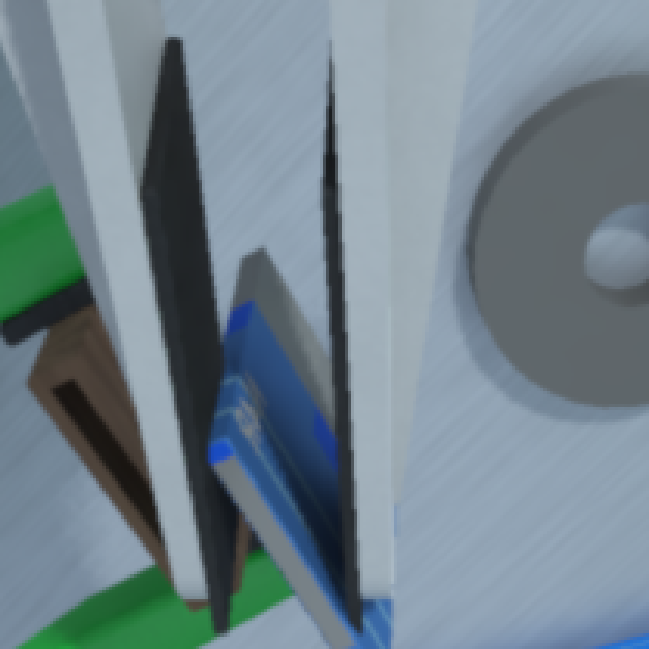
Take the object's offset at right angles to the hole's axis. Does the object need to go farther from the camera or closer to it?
Farther from the camera, by 16.6 mm.
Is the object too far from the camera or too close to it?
Too close to the camera, by 16.6 mm.
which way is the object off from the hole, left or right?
right
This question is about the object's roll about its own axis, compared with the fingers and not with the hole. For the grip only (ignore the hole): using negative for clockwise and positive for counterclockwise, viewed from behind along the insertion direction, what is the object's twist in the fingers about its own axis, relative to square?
26°
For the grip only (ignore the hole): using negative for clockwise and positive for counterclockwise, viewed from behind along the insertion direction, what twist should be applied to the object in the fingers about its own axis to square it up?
-26°
